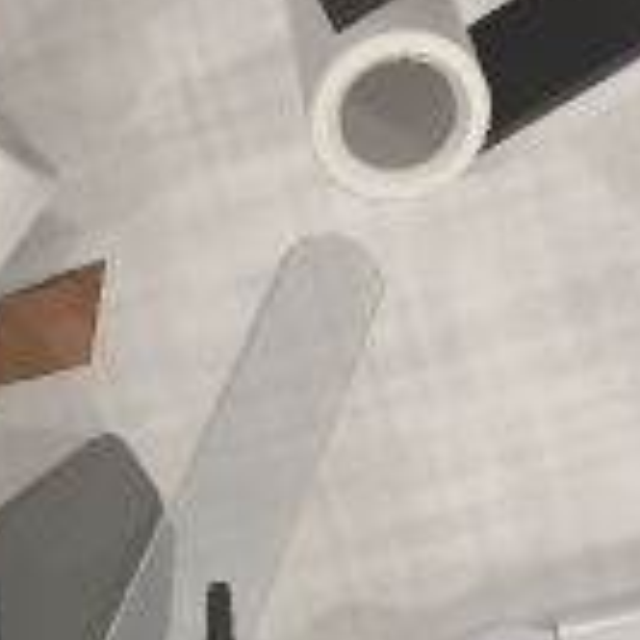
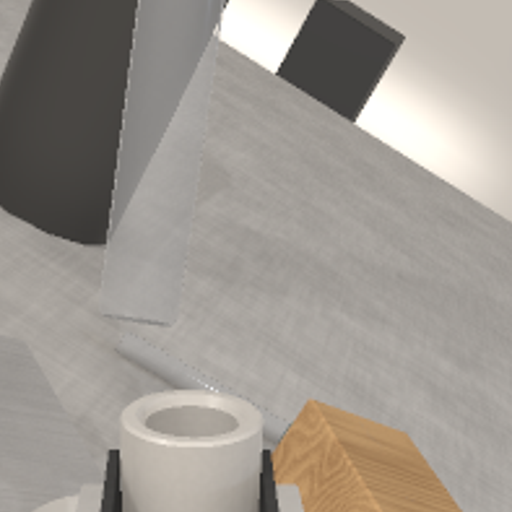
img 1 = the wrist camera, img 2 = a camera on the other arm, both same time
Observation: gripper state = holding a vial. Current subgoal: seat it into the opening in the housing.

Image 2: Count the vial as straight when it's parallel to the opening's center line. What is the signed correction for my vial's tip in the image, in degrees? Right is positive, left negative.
8°
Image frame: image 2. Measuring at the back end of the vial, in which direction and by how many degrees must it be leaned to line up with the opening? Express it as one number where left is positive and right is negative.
+8°
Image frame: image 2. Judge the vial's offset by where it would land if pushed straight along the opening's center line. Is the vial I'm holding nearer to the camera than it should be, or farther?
It's farther than it should be.
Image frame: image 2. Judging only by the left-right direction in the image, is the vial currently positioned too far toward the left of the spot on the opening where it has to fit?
Yes
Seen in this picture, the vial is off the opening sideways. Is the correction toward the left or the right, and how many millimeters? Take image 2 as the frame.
Toward the right, 6.3 mm
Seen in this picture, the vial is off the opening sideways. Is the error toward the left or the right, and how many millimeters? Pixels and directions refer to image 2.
Toward the left, 6.3 mm
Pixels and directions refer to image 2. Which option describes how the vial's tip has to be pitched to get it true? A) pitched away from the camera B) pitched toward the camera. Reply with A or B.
A
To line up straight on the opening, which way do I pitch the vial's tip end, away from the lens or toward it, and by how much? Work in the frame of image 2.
Away from the lens, 14°
